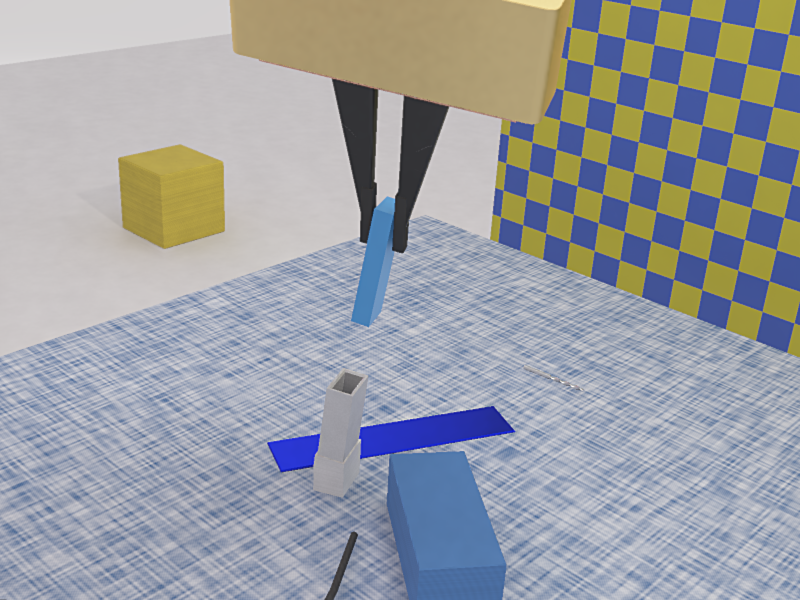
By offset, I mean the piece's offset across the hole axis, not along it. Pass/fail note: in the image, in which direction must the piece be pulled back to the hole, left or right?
Left
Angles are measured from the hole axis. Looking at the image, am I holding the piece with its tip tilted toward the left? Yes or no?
Yes
